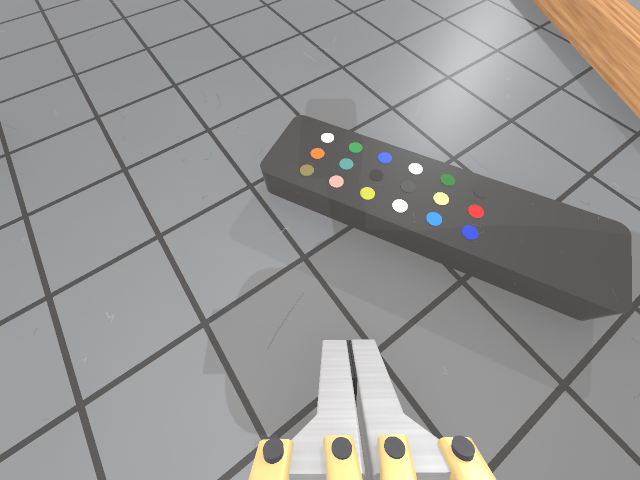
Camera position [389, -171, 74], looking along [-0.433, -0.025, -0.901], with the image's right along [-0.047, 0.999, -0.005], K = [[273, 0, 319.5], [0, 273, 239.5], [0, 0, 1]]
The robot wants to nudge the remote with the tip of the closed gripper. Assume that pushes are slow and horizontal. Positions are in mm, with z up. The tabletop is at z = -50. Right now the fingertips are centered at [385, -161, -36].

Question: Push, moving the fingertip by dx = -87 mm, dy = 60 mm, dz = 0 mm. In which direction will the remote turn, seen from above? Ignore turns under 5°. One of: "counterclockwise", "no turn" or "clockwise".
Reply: counterclockwise

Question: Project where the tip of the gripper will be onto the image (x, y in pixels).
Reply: [466, 176]
